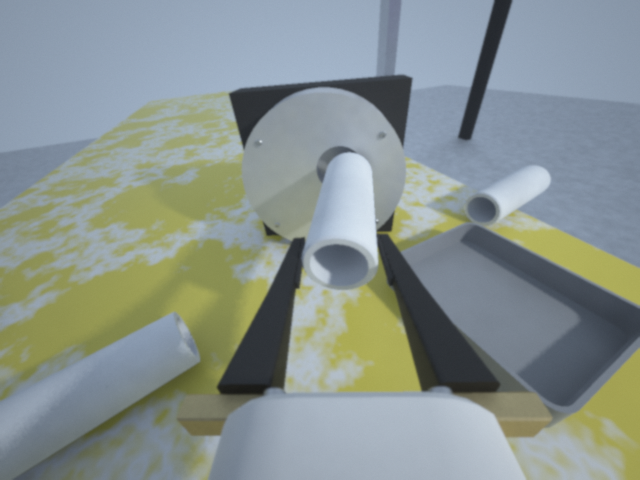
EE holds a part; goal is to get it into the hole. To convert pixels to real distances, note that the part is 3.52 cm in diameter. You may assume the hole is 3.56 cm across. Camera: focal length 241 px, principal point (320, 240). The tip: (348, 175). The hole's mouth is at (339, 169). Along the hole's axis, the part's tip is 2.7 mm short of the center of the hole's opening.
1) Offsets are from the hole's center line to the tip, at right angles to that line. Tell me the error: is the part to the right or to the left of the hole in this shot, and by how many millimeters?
To the right, 6.8 millimeters

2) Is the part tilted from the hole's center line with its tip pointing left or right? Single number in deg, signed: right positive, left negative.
+5.4

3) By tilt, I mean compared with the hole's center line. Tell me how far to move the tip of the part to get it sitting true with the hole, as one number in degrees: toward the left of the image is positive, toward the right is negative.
5.4°

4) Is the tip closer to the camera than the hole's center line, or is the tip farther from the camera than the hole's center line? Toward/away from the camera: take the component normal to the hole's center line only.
Farther

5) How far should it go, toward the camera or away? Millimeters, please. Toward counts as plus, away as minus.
+4.5 mm
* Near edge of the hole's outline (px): (337, 146)
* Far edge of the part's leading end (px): (350, 195)
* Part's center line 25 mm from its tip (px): (347, 190)
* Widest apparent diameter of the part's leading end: 46 px
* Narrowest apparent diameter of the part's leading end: 43 px
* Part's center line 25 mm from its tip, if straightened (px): (350, 190)
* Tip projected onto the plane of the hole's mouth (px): (348, 174)
